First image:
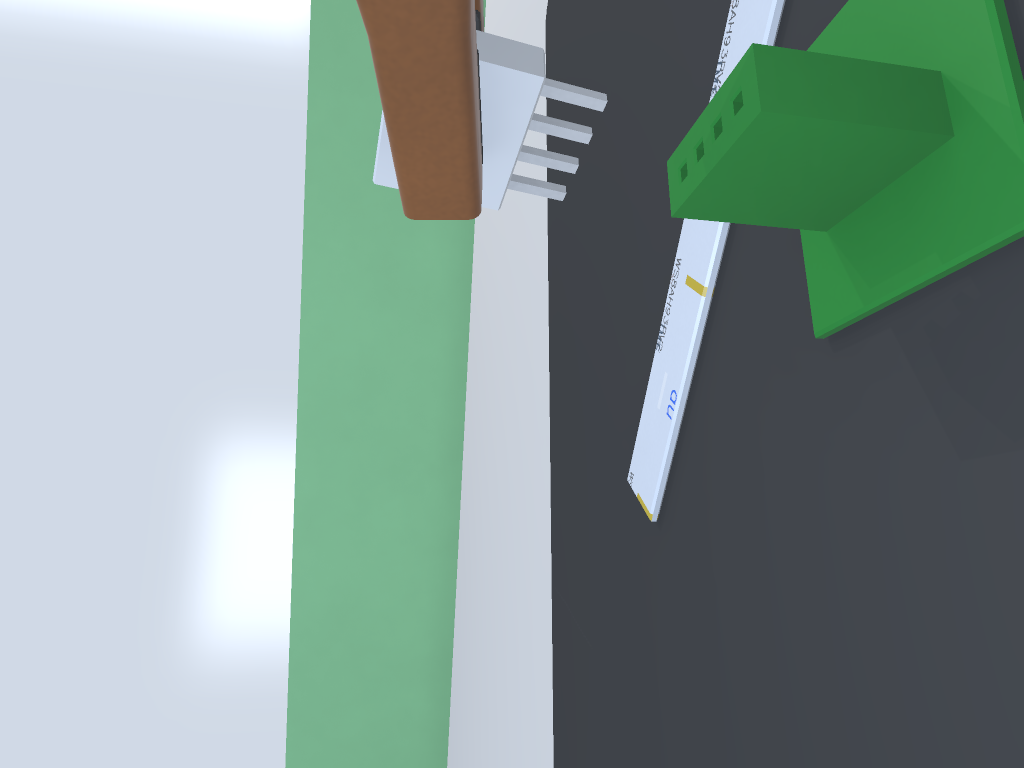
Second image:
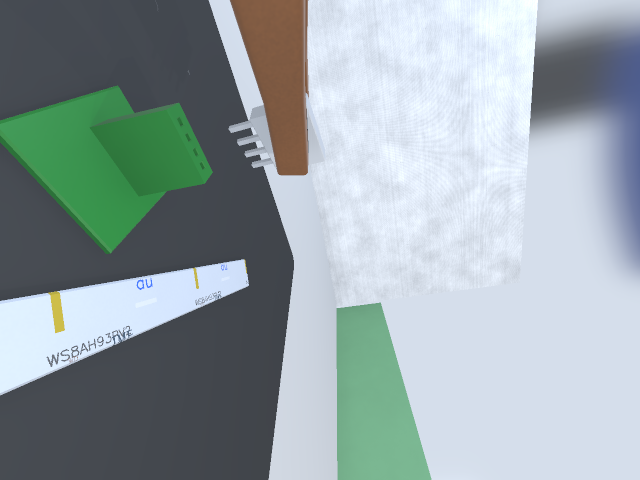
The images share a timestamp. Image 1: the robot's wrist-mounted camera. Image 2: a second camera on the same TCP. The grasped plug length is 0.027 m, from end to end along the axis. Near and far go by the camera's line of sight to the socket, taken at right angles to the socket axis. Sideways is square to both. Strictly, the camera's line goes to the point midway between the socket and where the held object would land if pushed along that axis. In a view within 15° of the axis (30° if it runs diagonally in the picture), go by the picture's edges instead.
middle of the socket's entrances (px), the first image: [707, 140]
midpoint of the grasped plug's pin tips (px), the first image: [583, 151]
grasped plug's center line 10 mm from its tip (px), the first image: [512, 134]
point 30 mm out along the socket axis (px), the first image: [486, 113]
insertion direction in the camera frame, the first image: [0.98, 0.04, 0.19]
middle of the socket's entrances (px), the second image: [192, 144]
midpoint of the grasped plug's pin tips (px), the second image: [242, 148]
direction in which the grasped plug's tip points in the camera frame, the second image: [-0.96, 0.15, 0.23]
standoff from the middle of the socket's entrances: 15.9 mm
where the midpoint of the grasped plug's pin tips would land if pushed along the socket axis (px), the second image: [199, 157]
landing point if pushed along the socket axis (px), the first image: [691, 163]

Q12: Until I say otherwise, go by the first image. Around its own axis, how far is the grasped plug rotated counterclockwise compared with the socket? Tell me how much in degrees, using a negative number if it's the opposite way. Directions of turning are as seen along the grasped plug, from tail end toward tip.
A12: 17

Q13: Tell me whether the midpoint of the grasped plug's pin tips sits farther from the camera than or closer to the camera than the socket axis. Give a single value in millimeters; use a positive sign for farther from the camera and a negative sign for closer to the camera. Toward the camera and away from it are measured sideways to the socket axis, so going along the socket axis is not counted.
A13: 3.5

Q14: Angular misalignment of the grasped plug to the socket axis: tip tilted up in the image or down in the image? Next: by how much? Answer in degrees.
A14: down, 7°

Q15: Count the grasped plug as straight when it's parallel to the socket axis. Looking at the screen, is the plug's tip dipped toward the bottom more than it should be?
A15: Yes
